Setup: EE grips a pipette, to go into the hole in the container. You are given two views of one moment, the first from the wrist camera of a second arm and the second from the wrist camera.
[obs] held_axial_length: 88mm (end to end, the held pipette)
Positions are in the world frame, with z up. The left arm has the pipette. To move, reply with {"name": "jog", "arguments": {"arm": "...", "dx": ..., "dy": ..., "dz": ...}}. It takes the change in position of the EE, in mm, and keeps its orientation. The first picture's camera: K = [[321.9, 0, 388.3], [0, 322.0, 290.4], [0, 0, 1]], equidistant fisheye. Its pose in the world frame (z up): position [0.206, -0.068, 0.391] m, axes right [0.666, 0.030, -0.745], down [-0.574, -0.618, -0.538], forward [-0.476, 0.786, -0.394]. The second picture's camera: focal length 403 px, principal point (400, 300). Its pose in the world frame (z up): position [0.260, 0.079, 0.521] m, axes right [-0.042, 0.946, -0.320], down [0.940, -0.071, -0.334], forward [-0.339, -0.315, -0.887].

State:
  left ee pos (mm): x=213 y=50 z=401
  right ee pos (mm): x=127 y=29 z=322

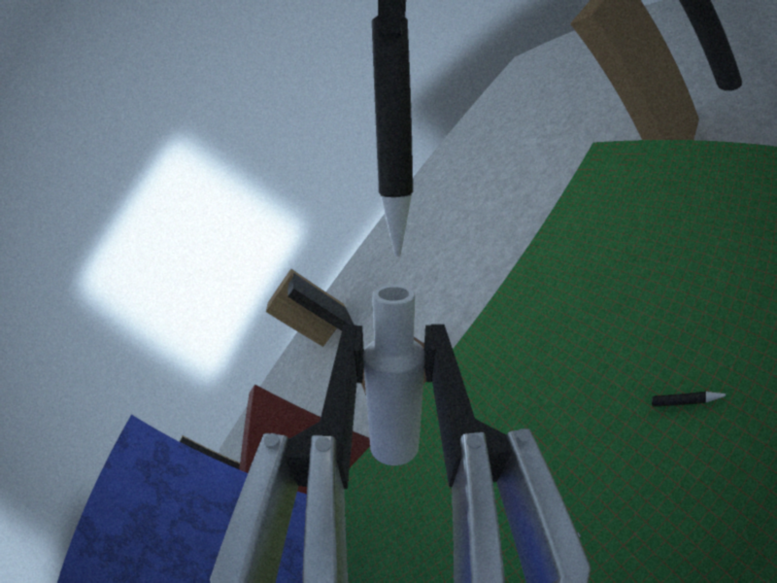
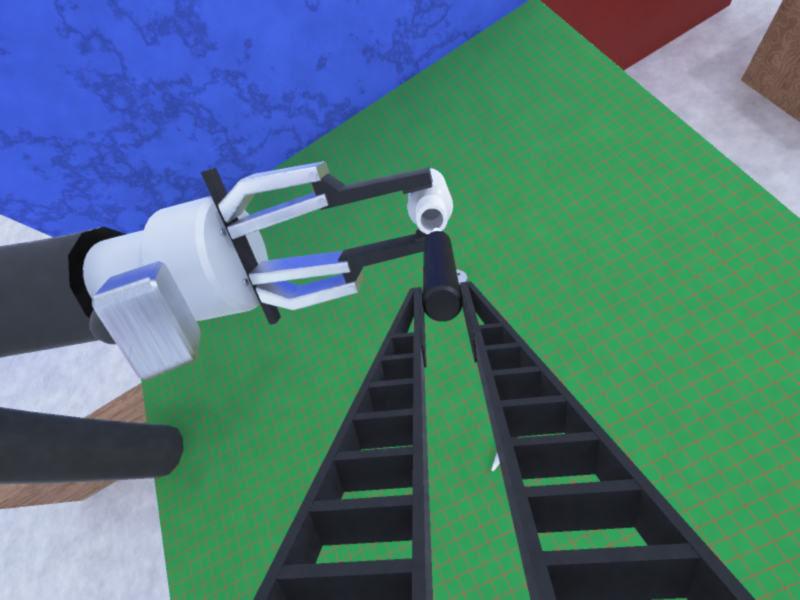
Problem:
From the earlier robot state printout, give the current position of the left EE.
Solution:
x=213 y=50 z=401

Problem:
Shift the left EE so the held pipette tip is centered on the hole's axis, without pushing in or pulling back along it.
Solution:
{"name": "jog", "arguments": {"arm": "left", "dx": -1, "dy": -1, "dz": 1}}

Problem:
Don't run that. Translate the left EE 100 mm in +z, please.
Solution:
{"name": "jog", "arguments": {"arm": "left", "dx": 0, "dy": 0, "dz": 100}}
